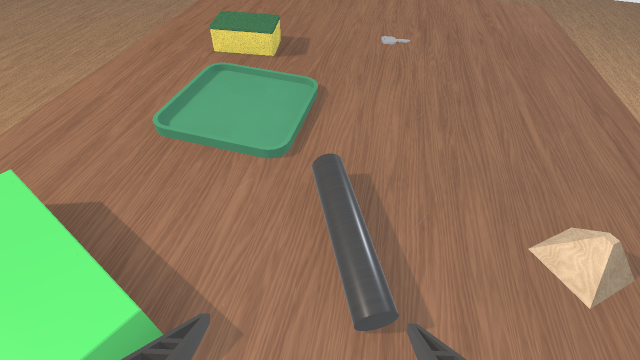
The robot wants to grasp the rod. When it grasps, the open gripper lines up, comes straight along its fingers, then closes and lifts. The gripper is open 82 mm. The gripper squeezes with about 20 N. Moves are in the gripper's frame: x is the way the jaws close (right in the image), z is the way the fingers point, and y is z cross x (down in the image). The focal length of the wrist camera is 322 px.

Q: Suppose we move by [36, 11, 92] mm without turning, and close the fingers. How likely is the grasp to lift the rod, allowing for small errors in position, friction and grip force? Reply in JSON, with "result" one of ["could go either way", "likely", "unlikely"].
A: {"result": "could go either way"}

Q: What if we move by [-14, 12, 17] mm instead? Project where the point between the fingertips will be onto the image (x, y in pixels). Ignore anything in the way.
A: [278, 326]

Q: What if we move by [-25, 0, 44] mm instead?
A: [265, 276]
